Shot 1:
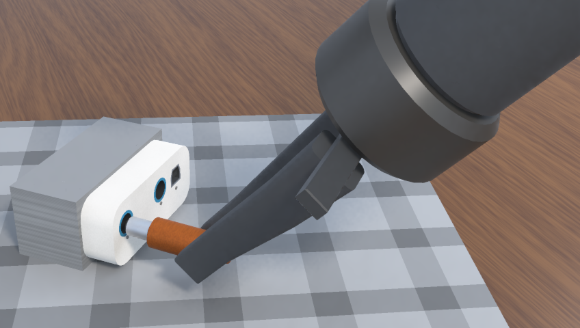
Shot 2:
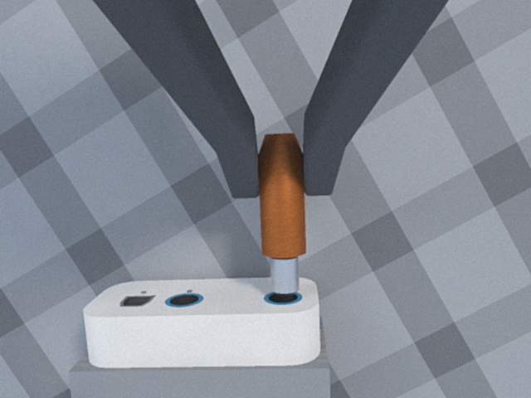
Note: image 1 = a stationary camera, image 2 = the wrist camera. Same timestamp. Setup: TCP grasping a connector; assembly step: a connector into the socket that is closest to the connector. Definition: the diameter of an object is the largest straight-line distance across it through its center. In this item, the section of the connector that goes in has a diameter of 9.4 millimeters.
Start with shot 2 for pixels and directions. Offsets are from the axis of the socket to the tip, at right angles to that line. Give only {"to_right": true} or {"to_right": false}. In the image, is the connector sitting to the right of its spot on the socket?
{"to_right": true}
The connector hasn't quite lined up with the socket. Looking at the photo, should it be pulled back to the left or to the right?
It should be pulled back to the left.
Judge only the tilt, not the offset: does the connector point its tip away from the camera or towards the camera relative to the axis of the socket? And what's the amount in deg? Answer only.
towards, 1.3 degrees
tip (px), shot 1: (128, 225)
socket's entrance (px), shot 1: (126, 223)
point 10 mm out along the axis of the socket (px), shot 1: (144, 228)
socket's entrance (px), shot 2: (283, 297)
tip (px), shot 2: (285, 292)
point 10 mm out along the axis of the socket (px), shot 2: (281, 269)
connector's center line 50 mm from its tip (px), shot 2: (280, 143)
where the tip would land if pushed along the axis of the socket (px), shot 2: (285, 297)
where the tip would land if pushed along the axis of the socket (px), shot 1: (125, 224)
